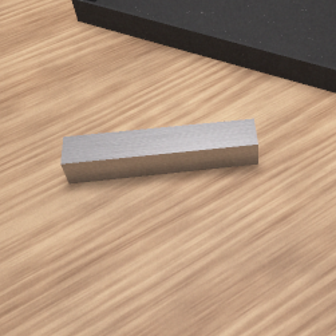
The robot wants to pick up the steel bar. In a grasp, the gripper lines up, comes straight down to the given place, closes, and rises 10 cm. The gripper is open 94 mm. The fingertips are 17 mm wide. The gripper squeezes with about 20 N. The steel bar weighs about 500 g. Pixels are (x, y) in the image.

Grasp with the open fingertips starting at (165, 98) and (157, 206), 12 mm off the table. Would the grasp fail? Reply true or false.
false
